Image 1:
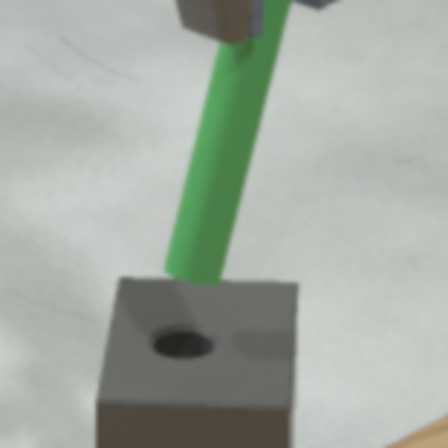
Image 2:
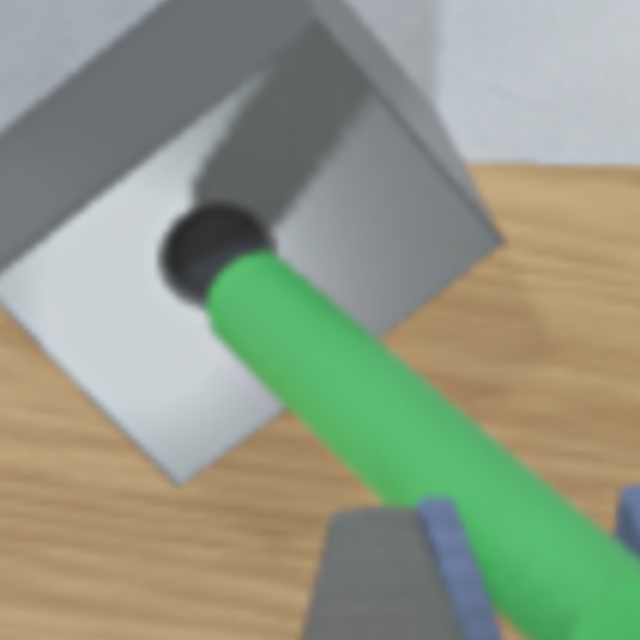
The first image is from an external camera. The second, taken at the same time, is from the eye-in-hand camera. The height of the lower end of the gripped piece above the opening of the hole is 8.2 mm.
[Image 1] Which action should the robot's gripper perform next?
Tilt the gripped piece's rear end 14° to the left and 15° toward the viewer, pivoting on its tip. Shift the gripped piece 0.0009 m to the left and 0.0015 m toward the viewer. Then guide it straight in.

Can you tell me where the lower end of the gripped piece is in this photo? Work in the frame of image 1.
(191, 276)

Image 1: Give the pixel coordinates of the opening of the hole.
(183, 341)

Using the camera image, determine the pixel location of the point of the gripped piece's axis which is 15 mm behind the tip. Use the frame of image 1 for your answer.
(221, 157)

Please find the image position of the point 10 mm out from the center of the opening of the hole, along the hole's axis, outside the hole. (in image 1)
(183, 269)

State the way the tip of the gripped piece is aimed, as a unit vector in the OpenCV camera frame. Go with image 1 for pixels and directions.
[-0.22, 0.94, 0.27]

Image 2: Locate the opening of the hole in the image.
(217, 256)

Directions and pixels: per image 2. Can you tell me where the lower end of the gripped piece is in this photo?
(253, 302)

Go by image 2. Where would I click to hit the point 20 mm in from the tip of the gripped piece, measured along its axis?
(398, 434)

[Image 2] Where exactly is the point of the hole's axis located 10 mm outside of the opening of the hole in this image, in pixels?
(230, 319)

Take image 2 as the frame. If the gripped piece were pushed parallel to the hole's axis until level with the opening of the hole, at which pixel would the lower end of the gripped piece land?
(242, 251)

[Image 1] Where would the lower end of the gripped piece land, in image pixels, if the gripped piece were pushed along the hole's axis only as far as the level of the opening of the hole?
(191, 335)

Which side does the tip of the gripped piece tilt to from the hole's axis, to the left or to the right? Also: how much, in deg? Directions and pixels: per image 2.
Left, 20°
